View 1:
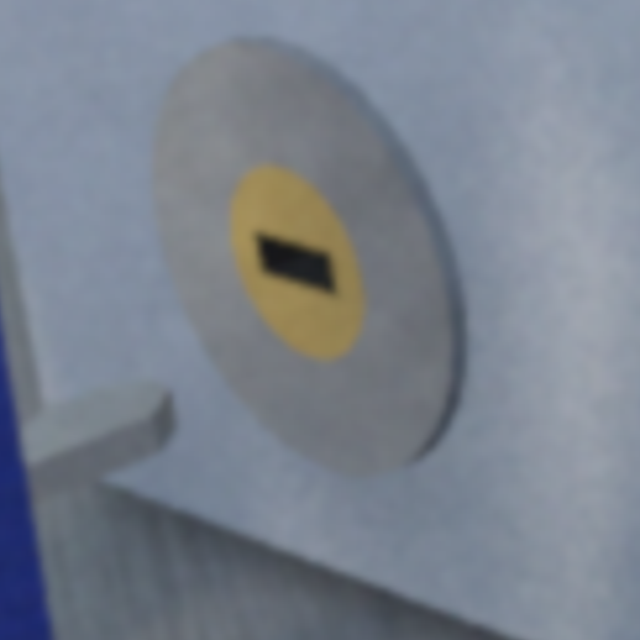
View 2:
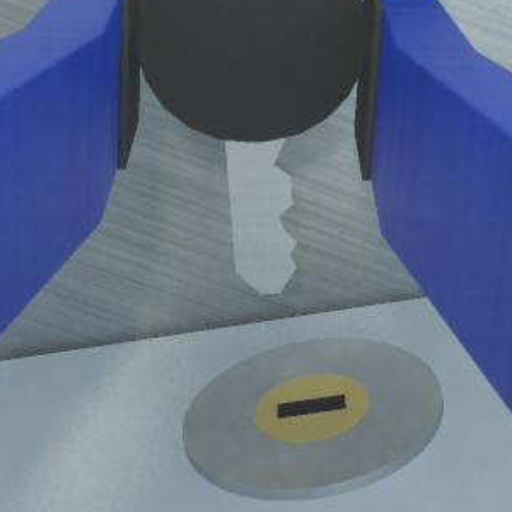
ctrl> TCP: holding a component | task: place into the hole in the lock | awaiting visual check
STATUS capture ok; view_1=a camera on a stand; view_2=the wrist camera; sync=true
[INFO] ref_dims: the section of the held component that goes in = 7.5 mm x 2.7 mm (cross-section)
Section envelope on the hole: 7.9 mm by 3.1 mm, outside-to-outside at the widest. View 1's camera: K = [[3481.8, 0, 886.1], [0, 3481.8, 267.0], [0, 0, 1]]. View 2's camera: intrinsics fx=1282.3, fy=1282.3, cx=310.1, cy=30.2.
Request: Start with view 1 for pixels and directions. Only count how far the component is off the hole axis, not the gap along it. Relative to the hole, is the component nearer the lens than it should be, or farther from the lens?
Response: Nearer

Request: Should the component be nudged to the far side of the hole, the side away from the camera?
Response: Yes

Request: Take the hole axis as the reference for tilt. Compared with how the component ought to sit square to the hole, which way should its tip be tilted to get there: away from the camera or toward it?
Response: Away from the camera

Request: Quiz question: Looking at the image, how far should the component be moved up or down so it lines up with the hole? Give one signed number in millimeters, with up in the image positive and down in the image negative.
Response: +4.8 mm

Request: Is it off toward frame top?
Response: No

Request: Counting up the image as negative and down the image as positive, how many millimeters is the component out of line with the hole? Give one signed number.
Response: +4.8 mm
